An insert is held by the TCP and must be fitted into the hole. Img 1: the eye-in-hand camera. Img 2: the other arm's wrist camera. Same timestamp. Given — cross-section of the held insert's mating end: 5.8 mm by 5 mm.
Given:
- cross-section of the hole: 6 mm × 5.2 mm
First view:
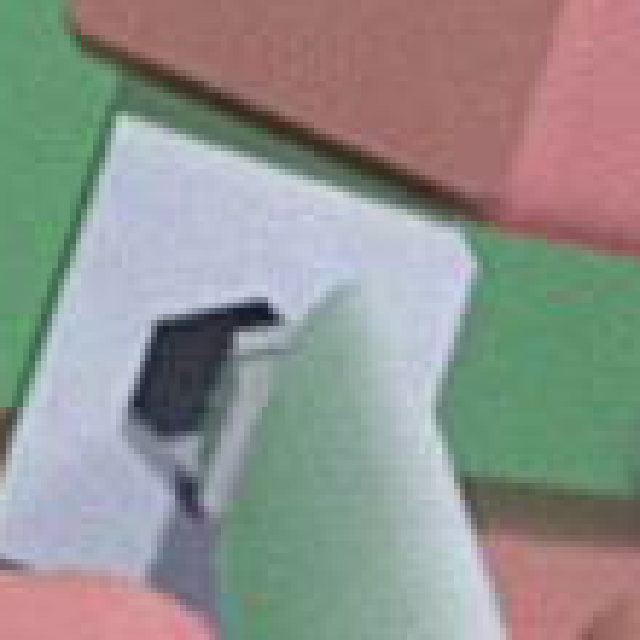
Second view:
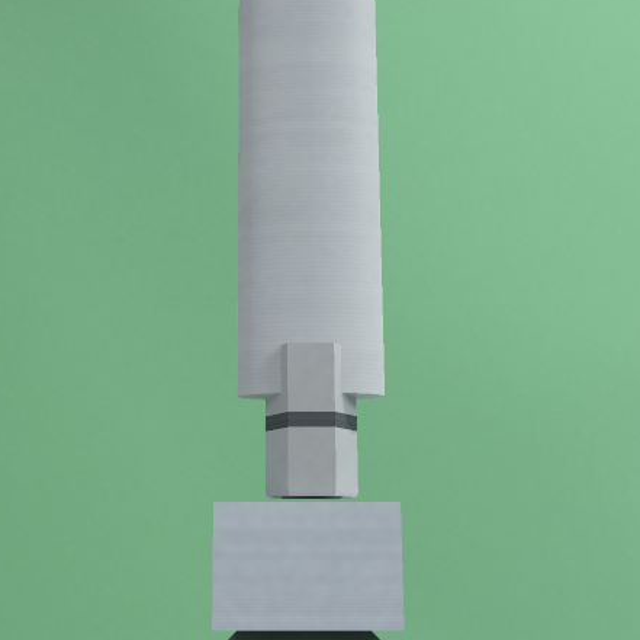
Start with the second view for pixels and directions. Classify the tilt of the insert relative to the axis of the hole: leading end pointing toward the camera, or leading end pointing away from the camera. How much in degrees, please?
0°
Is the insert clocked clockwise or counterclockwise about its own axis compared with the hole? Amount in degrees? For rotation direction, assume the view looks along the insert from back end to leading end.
clockwise, 2°
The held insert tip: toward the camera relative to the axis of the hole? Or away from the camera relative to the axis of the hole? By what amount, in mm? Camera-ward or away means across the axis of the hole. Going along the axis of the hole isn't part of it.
toward, 2.0 mm
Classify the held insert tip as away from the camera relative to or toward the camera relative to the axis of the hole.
toward
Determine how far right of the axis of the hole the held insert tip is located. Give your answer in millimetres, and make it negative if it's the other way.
+0.5
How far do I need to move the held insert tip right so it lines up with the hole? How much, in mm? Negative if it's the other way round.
-0.5
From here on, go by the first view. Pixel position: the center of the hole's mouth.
(228, 407)
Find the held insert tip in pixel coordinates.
(305, 418)
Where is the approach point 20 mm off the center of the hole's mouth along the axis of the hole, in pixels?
(237, 554)
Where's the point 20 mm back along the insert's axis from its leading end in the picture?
(328, 568)
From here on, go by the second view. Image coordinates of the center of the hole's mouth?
(303, 505)
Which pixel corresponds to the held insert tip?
(311, 497)
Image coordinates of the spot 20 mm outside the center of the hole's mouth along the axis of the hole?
(301, 204)
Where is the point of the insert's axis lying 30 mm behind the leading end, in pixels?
(307, 49)
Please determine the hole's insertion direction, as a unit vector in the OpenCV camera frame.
[0.00, 0.97, -0.23]
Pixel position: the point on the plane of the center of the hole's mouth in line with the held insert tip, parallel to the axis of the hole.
(311, 504)
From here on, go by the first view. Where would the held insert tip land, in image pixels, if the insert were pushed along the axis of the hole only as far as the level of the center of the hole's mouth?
(304, 415)
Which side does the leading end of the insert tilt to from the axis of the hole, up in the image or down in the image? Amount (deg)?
0°
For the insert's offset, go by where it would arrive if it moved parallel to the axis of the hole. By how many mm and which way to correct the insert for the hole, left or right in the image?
2.0 mm left
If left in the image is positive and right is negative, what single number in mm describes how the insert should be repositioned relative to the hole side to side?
+2.0 mm
